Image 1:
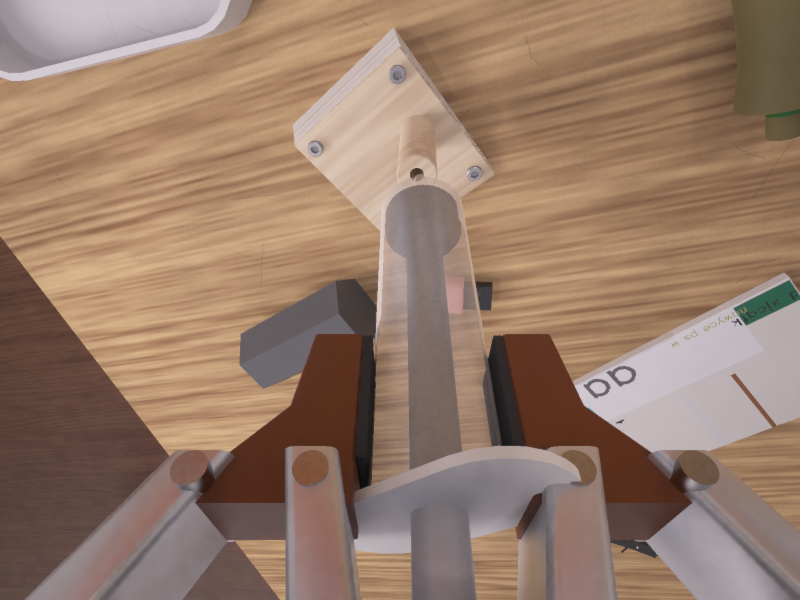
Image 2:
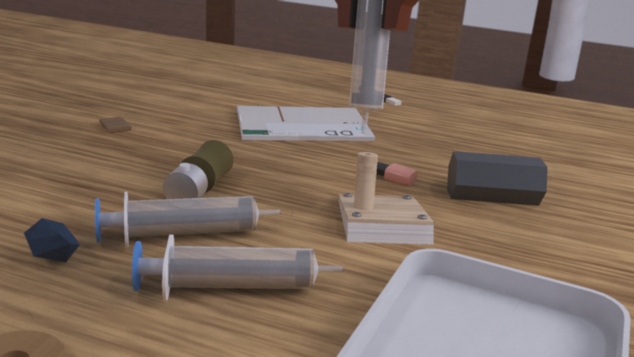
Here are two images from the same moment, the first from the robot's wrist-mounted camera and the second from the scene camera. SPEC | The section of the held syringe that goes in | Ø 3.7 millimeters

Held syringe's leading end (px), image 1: x=420, y=179
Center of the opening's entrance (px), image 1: x=416, y=174
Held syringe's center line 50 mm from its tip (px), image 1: x=427, y=315
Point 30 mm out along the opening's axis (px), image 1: x=415, y=228
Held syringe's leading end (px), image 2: x=363, y=133
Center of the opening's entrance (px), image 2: x=367, y=154
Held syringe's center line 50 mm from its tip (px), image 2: x=371, y=48
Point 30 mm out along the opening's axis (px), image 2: x=371, y=104
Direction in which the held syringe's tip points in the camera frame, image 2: [-0.08, 0.99, 0.14]
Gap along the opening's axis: 13.1 mm
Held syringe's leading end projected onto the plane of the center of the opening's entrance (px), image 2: x=362, y=154
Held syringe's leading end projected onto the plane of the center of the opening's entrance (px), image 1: x=420, y=158
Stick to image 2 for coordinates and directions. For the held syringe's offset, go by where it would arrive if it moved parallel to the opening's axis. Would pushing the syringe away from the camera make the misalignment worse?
No
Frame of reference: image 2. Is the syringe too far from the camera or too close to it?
Too close to the camera, by 3.8 mm.
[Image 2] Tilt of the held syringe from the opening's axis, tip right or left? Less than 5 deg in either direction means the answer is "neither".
neither
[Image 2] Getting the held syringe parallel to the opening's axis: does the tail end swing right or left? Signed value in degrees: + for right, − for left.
-1
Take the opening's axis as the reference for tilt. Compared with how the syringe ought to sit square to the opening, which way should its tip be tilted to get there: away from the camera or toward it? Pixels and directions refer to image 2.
Away from the camera
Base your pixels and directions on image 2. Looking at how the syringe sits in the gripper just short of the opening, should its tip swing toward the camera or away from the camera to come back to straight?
Its tip should swing 5° away from the camera.
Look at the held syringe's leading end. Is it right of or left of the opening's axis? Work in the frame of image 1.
Right
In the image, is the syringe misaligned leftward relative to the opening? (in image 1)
No
